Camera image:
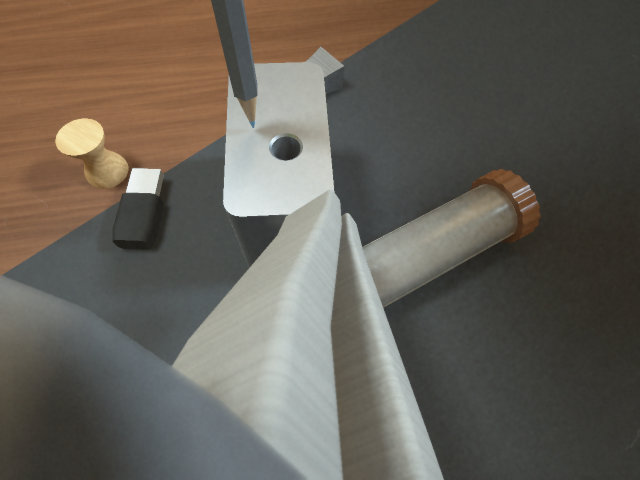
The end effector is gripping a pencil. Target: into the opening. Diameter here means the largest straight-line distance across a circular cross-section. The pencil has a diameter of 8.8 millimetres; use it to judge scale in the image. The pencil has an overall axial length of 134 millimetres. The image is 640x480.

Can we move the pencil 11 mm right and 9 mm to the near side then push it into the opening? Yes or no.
Yes. It's already straight, so go ahead.
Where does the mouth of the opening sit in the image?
x=286, y=146
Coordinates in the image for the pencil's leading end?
x=253, y=127
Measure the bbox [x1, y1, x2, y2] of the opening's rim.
[271, 135, 300, 158]
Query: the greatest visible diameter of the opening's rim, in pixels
29 px
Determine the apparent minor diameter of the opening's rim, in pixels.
24 px
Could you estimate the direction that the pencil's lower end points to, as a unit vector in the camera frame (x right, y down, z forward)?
[-0.01, 0.43, 0.90]
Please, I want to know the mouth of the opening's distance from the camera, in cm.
15.3 cm
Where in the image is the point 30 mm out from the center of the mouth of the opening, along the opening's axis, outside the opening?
x=280, y=84
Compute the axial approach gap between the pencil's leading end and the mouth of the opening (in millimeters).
2 mm
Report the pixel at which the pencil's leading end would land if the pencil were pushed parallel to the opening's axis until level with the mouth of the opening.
x=254, y=130
